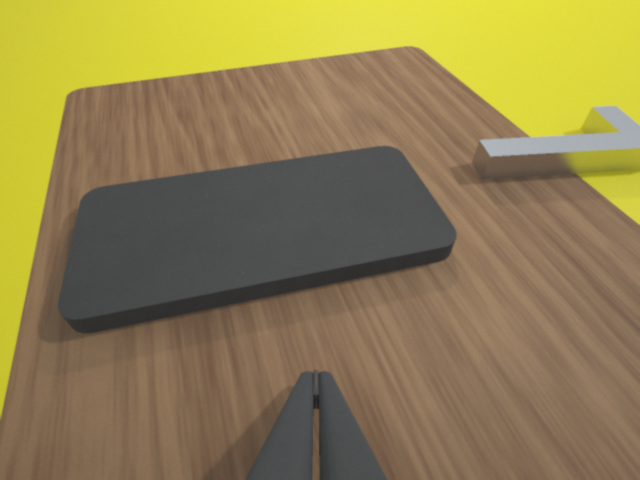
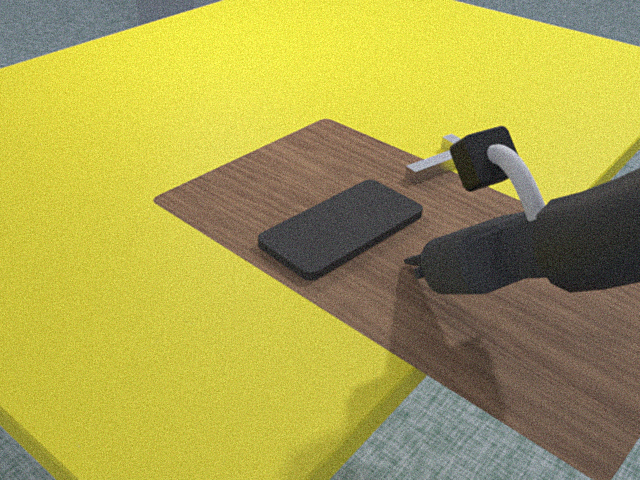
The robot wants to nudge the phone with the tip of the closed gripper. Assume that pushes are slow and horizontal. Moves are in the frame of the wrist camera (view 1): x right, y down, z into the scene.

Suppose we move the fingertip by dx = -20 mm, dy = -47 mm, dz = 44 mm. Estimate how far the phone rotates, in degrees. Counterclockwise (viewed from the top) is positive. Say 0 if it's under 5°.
0
